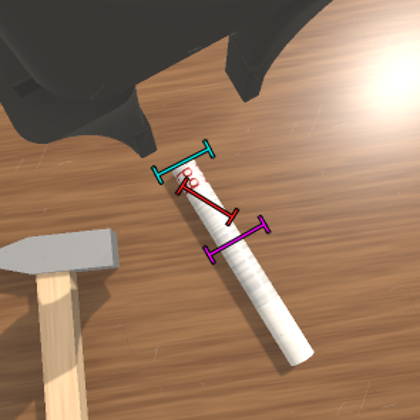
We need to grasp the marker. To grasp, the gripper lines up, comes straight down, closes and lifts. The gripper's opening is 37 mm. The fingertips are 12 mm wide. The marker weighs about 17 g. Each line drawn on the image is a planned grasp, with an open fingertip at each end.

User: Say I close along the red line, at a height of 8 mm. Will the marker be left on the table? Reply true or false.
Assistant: true
